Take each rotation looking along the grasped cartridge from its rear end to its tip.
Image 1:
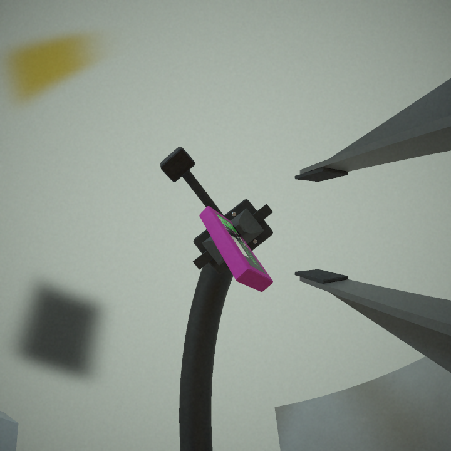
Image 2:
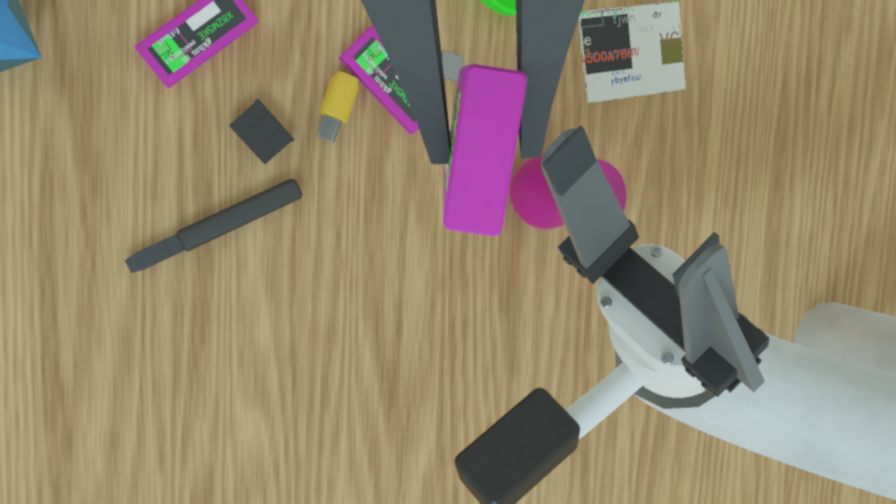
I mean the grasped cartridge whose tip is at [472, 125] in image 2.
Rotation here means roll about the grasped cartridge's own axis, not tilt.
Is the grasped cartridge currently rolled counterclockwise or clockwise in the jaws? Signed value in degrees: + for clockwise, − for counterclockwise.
12.7

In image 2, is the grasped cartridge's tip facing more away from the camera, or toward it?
Away

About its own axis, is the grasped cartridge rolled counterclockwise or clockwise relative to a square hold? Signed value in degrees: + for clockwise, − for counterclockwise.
12.7
